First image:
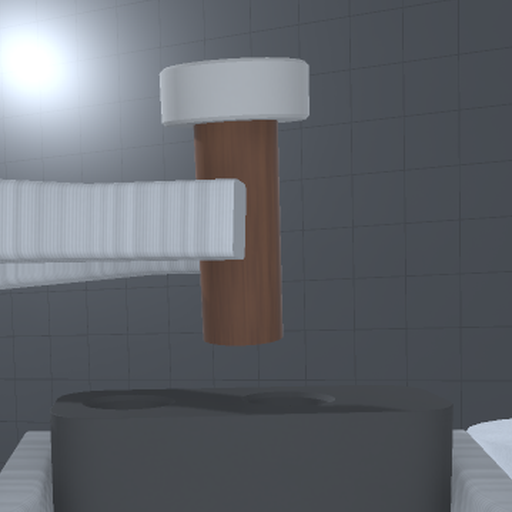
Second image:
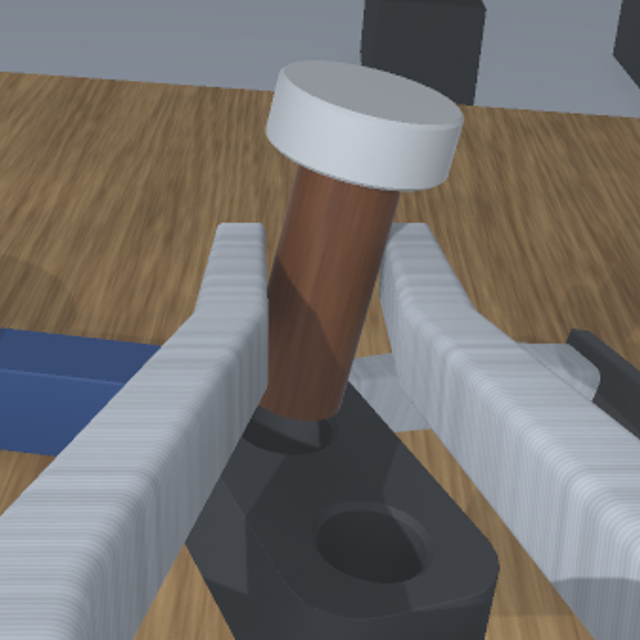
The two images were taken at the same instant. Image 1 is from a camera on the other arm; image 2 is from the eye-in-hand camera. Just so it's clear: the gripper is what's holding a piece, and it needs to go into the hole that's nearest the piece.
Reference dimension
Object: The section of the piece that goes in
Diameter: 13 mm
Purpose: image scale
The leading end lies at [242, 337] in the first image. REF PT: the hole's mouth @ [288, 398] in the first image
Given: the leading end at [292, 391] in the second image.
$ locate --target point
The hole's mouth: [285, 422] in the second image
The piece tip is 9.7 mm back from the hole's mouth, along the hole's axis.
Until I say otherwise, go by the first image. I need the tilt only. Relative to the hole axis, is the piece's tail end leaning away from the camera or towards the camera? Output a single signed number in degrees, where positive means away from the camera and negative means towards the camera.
-6.1
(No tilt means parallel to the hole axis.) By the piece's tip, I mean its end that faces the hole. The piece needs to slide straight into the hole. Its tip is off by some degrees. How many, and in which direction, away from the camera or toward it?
6.1 degrees, away from the camera.
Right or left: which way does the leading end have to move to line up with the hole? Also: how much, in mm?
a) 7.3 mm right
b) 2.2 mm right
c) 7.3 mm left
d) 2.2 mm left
a
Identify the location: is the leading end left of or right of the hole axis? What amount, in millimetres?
7.3 mm left
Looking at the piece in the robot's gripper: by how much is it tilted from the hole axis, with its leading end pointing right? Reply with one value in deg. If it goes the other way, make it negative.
+1.5
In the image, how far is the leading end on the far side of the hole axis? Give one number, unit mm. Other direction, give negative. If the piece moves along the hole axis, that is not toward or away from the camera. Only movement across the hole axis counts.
+2.4
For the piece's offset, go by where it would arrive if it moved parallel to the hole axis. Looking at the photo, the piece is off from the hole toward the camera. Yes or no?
No
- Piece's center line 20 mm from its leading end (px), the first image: [238, 213]
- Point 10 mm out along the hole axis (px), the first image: [288, 336]
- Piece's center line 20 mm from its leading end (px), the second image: [329, 254]
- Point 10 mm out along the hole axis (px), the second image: [294, 359]
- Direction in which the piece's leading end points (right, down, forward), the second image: [-0.22, 0.92, 0.31]
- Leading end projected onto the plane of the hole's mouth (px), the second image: [284, 454]
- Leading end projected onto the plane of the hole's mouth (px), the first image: [243, 396]
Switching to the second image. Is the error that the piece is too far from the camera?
No
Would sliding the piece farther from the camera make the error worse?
No
